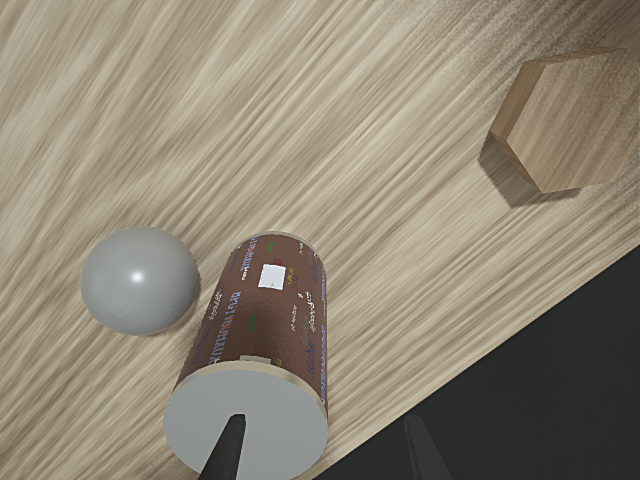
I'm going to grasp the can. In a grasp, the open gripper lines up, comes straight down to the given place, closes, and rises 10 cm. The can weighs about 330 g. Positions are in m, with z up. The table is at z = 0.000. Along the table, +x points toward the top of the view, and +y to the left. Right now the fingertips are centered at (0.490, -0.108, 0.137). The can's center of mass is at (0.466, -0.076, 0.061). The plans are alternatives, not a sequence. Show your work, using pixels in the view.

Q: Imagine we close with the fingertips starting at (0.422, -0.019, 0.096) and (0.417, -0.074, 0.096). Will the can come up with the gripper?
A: Open fingertips: (145, 450) and (255, 457)
Their height above the table: 0.096 m
Way in: clear.
Between the pads: nothing. They close 0.012 m to the side of it.
Answer: No

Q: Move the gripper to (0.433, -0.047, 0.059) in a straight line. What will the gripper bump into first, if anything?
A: Path of the gripper's tip: (325, 419) to (215, 379)
Height above the table: 0.137 m to 0.059 m
After 0.022 m, a finger hits the can at (214, 412).
Answer: The can

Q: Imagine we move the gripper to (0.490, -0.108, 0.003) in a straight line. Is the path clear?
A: Path of the gripper's tip: (325, 419) to (324, 245)
Height above the table: 0.137 m to 0.003 m
After 0.016 m, a finger hits the can at (242, 390).
Answer: No.
